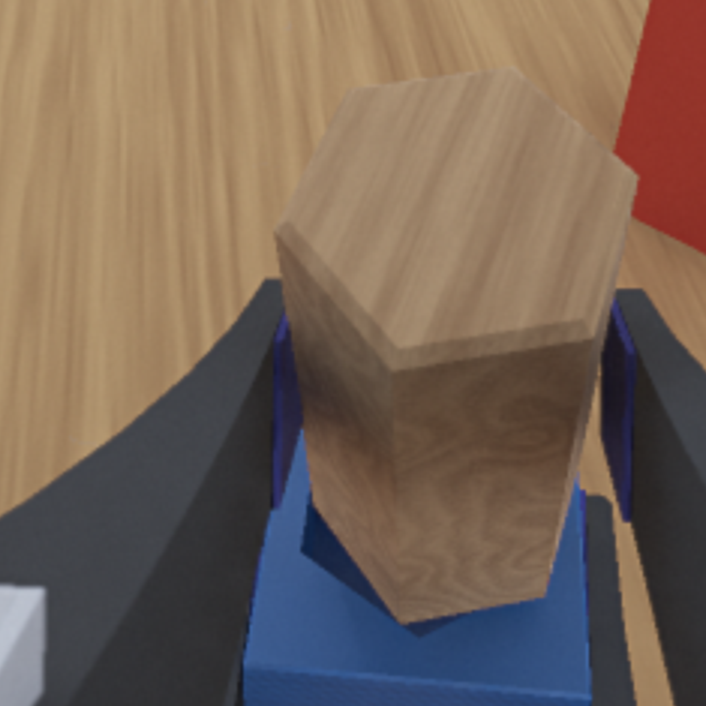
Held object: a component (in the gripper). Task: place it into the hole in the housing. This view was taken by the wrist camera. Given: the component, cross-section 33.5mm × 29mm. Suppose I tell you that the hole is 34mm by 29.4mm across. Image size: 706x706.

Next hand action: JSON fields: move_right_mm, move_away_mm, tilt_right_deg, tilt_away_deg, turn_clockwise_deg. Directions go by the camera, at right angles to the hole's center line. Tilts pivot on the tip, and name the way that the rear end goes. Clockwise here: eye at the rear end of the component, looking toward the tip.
{"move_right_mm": -2.6, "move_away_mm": 0.1, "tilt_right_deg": 2, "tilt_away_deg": 11, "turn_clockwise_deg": -17}

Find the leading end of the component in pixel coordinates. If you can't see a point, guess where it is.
[449, 484]

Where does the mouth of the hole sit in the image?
[427, 495]

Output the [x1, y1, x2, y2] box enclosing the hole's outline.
[302, 382, 546, 630]

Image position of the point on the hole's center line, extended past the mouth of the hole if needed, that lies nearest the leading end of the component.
[428, 480]

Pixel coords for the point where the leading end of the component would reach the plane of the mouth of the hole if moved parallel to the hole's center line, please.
[447, 498]
